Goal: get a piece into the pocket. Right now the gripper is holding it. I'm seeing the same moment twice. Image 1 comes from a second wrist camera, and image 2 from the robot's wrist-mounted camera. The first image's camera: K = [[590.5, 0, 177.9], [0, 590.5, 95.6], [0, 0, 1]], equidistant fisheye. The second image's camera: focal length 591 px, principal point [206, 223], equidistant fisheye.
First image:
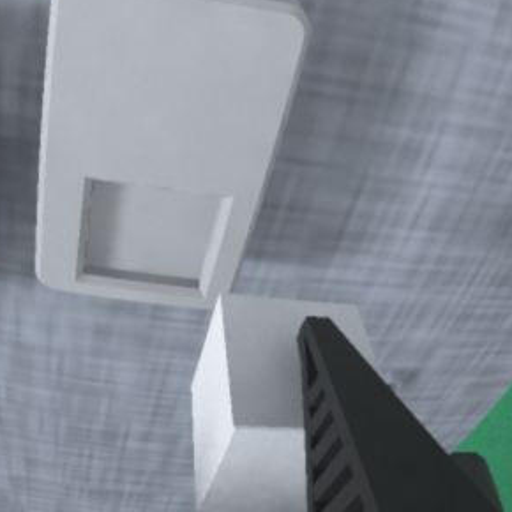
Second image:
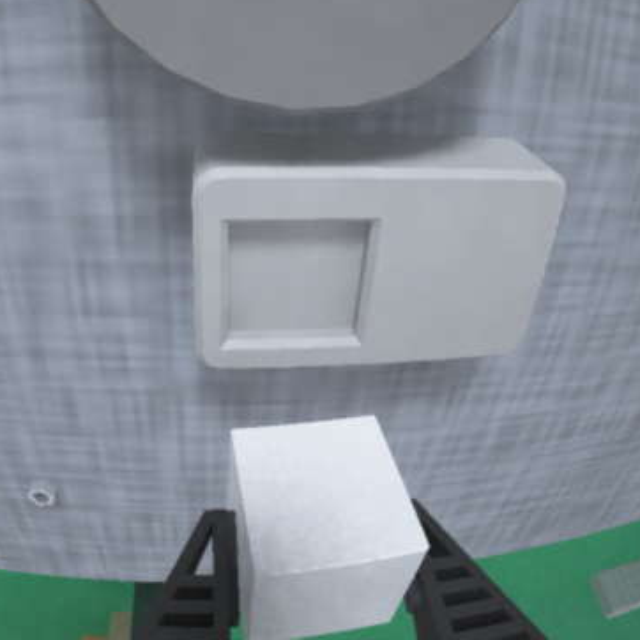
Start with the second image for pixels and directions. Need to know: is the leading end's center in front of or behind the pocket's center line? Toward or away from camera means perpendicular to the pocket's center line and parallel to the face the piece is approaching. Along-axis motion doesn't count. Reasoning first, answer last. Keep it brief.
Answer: The second image: leading end at [297, 468], pocket at [297, 288]
The first image: leading end at [270, 347], pocket at [149, 243]
Let g be the gap along the axis, d the offset away from the second image's camera, and s the offset to the right in the second image
s ≈ -7.5 mm
In the second image it looks 39.0 mm out along the axis: 0.56 g + 0.83 d + 0.04 s = 39.0
In the first image it looks 22.5 mm out along the axis: 0.66 g - 0.09 d - 0.75 s = 22.5
Solving: g = 29.3 mm, d = 27.6 mm
=> Behind

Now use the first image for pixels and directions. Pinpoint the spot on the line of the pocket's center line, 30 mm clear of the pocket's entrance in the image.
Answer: [144, 333]

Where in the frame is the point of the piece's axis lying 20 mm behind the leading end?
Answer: [283, 417]

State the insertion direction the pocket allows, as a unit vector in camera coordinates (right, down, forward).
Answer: [0.00, -0.45, 0.89]

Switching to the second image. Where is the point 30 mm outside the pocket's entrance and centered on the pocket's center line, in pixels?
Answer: [317, 374]

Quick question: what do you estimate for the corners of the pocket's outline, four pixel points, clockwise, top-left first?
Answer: [228, 226], [373, 225], [356, 340], [227, 344]

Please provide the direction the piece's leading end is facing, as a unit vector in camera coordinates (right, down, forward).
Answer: [-0.09, -0.45, 0.89]

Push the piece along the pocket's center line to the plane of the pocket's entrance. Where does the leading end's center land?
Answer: [283, 380]

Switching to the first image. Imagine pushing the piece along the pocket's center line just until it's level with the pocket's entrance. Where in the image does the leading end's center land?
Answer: [257, 259]

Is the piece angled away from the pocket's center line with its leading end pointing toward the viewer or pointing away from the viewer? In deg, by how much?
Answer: Away, 5°

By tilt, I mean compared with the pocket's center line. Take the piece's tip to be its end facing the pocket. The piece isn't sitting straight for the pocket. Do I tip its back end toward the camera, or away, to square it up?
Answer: Away

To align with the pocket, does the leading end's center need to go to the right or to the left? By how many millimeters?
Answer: Left, 27.4 mm

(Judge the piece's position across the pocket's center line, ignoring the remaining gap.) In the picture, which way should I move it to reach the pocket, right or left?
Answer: left
